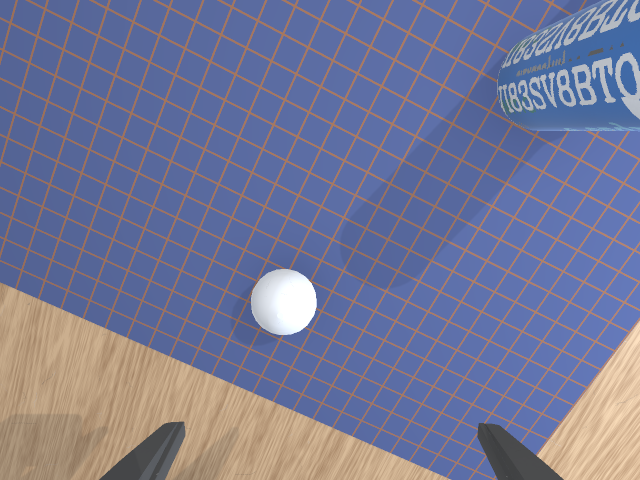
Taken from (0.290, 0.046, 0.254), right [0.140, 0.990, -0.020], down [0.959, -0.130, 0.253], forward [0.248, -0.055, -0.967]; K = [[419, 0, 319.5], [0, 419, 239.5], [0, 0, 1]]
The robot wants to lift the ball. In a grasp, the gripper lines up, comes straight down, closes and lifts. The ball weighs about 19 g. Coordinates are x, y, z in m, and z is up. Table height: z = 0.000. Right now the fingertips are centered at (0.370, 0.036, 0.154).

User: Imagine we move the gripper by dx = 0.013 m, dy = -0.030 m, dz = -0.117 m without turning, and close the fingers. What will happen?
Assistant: It slips out of the fingers as they lift.

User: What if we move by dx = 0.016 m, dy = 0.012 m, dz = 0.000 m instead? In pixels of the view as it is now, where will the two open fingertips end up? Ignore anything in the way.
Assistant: (237, 469) and (522, 471)

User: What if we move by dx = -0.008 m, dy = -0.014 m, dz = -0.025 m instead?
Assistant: (162, 361) and (407, 362)
